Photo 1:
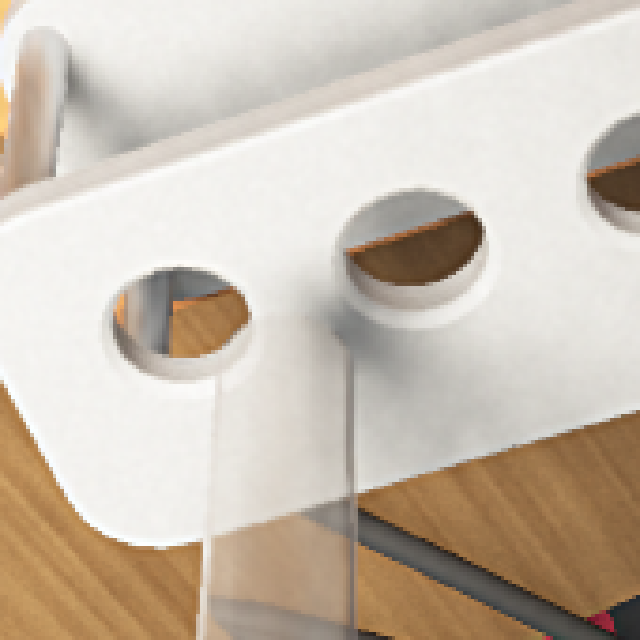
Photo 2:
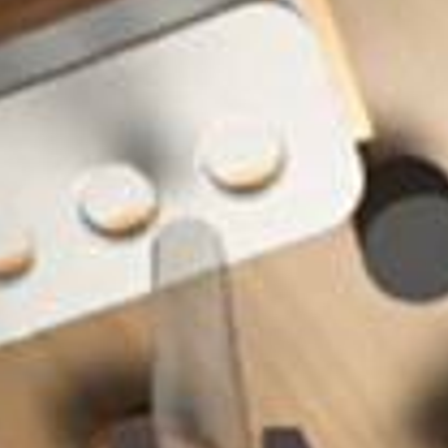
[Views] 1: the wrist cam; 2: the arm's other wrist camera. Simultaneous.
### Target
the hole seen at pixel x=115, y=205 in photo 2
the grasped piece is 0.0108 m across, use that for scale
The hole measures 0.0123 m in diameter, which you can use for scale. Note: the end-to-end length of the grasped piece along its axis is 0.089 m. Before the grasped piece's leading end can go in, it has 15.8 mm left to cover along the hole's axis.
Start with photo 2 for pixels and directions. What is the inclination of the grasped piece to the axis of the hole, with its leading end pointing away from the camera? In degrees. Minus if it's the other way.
-1

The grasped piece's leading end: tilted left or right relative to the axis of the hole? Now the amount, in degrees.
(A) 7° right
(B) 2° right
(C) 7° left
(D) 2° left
D

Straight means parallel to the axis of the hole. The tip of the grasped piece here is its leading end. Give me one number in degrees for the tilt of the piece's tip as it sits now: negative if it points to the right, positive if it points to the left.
+2°

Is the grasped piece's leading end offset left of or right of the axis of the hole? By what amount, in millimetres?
11.3 mm right

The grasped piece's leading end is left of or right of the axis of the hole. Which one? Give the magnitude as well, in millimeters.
11.3 mm right

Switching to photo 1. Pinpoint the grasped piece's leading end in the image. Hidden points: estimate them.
(285, 364)

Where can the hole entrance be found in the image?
(416, 259)

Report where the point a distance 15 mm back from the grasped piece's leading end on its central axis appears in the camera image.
(281, 480)

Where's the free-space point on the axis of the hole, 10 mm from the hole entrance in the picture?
(424, 328)

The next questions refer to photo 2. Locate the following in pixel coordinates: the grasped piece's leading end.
(187, 248)

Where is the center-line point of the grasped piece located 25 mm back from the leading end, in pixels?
(193, 329)

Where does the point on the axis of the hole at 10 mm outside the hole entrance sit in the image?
(112, 229)

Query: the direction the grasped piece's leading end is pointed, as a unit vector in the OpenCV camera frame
[-0.04, -0.42, 0.91]

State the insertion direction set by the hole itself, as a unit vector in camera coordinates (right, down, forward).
[0.00, -0.40, 0.92]

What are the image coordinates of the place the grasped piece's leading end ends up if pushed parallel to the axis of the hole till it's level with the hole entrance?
(188, 209)

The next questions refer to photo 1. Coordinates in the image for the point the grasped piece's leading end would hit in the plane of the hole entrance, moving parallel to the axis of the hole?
(282, 253)

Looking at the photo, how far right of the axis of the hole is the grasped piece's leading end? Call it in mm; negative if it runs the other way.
-11.2

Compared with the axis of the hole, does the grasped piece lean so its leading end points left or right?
Right

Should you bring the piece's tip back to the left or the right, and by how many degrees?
The left, 2°
